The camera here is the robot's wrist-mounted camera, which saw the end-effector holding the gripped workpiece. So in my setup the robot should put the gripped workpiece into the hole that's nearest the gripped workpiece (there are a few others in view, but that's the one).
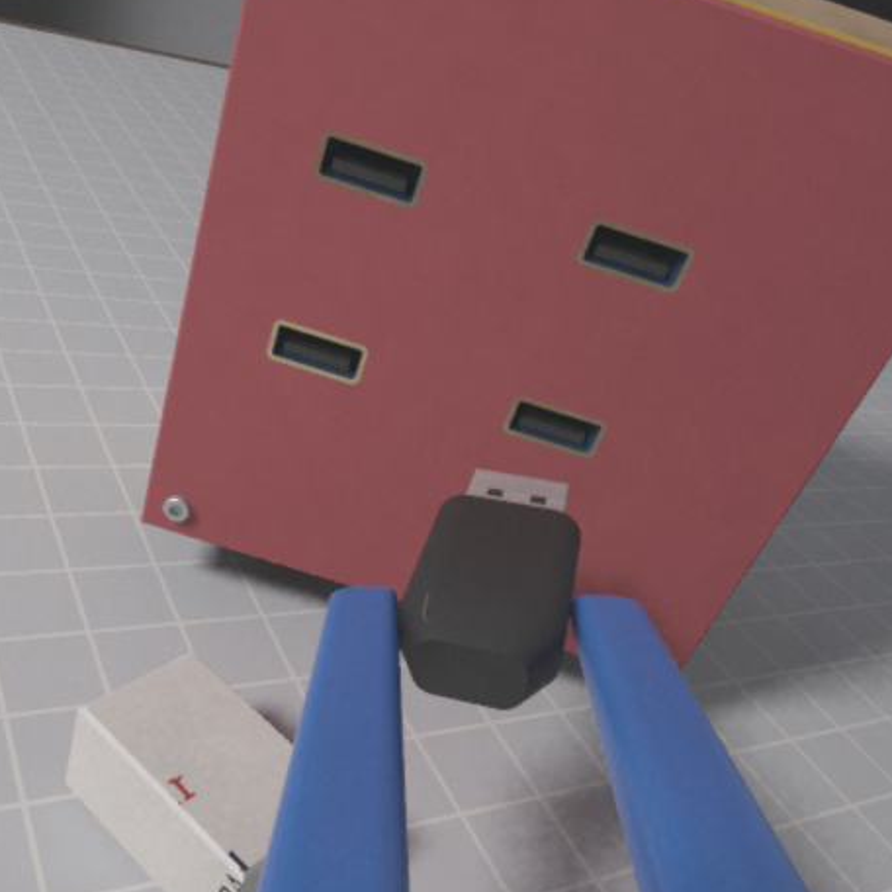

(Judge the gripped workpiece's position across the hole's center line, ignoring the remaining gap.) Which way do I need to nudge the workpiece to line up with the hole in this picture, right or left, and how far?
Right, 5.4 mm
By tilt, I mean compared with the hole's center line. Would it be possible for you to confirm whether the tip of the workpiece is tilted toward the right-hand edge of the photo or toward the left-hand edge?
It is tilted toward the right-hand edge.
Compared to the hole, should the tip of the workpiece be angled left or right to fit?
Left.
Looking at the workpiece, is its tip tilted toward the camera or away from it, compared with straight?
away
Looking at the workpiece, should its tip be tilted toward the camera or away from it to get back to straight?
toward
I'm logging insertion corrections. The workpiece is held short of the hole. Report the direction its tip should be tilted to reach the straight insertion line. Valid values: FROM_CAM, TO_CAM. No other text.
TO_CAM
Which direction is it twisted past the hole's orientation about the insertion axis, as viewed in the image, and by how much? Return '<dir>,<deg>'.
counterclockwise,14.2
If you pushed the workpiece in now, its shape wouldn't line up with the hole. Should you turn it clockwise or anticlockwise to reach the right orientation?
Turn it clockwise.
